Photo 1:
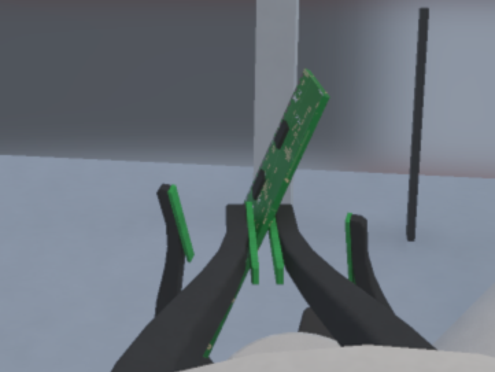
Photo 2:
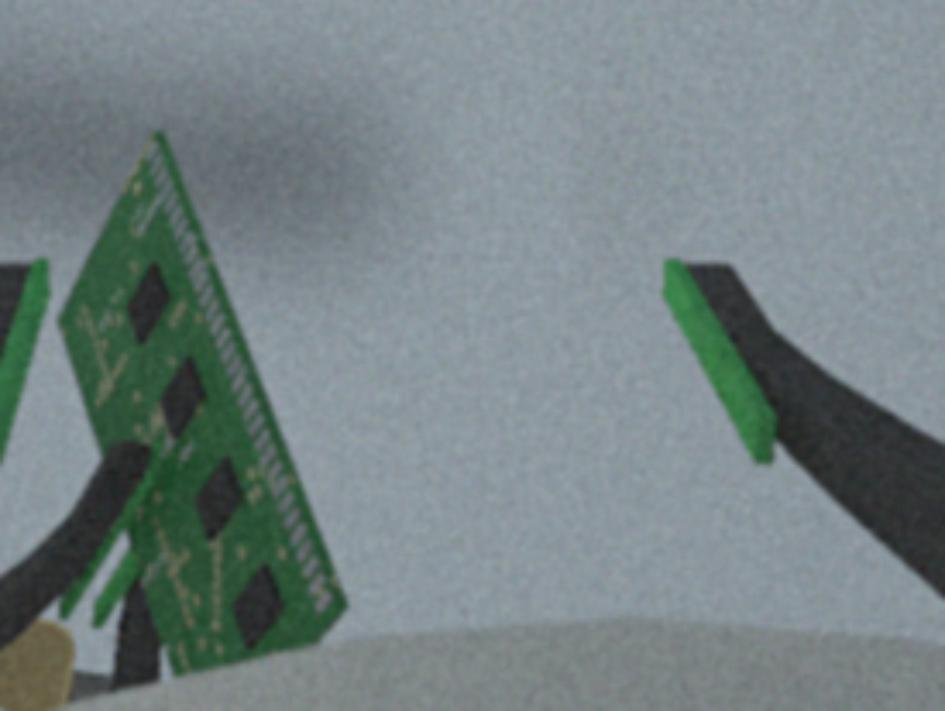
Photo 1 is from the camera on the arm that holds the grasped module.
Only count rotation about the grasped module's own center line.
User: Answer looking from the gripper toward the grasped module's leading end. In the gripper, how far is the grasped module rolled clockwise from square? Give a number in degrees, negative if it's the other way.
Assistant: 23
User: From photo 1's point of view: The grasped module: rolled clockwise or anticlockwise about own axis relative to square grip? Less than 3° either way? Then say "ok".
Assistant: clockwise
